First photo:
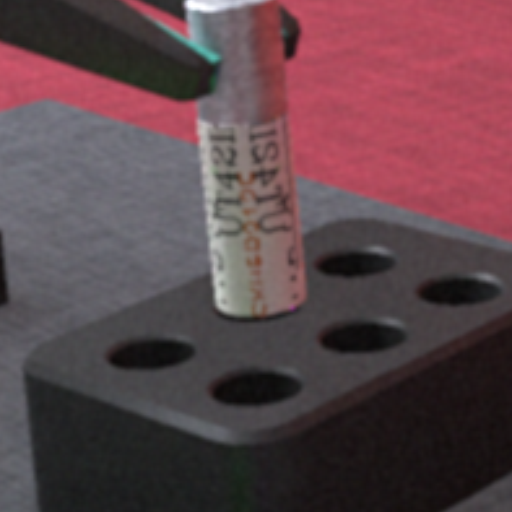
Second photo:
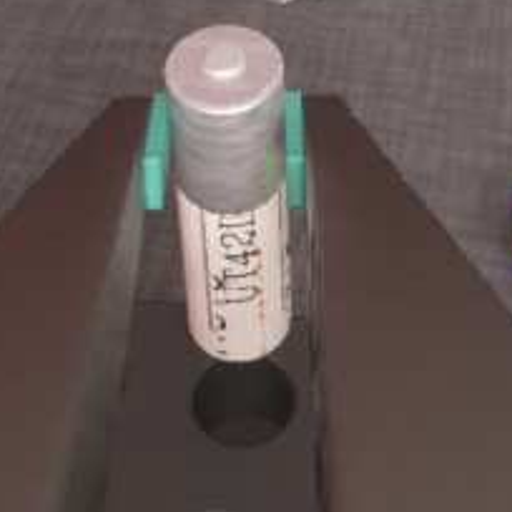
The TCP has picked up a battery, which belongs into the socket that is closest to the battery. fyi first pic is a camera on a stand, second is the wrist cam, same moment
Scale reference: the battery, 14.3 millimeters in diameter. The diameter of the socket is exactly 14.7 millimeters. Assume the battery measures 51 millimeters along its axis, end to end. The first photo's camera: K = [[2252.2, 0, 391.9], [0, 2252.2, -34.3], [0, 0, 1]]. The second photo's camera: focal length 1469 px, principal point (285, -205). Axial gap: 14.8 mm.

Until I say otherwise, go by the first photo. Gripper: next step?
Move the battery 1.9 mm left and 1.4 mm away from the camera. Then guide it straight in.
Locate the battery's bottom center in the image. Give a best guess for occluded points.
(262, 301)
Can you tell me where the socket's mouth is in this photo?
(256, 385)
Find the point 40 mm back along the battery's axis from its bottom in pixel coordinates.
(238, 58)
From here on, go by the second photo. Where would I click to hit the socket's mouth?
(243, 395)
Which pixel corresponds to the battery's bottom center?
(240, 316)
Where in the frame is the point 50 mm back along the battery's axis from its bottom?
(223, 65)
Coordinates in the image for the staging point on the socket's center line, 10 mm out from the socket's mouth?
(241, 352)
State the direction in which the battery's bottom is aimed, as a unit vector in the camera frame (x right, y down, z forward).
[0.02, 0.81, 0.59]
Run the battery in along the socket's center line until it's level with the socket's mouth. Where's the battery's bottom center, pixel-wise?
(242, 380)
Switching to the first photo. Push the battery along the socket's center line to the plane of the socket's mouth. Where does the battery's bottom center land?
(268, 388)
